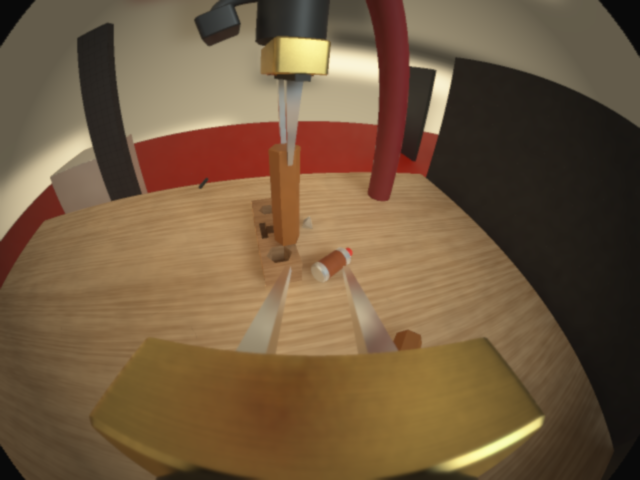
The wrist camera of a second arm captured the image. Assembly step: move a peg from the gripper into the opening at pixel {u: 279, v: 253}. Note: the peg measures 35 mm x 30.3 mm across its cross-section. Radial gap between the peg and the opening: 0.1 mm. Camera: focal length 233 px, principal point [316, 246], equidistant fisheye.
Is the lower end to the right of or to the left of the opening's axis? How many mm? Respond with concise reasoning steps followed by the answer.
Lower end at [287, 238], opening at [279, 253]
Gap along the axis ≈ 8.8 mm
Pushed straight in, it lands at [287, 243]
Its miss has a component of 8.1 px to the right
Scale that way ≈ 0.73 px/mm
Offset = 8.1 / 0.73 = 11.1 mm
Answer: 11.1 mm right

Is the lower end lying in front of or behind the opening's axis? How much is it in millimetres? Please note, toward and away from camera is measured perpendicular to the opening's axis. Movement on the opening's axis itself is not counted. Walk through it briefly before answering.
Lower end at [287, 238], opening at [279, 253]
Gap along the axis ≈ 8.8 mm
Pushed straight in, it lands at [287, 243]
Its miss has a component of 10.3 px away from the viewer
Scale that way ≈ 0.5 px/mm
Offset = 10.3 / 0.5 = 20.6 mm
Answer: 20.6 mm behind

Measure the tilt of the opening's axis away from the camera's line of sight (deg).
46

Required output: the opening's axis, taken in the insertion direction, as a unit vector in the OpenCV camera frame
[-0.07, 0.74, 0.67]
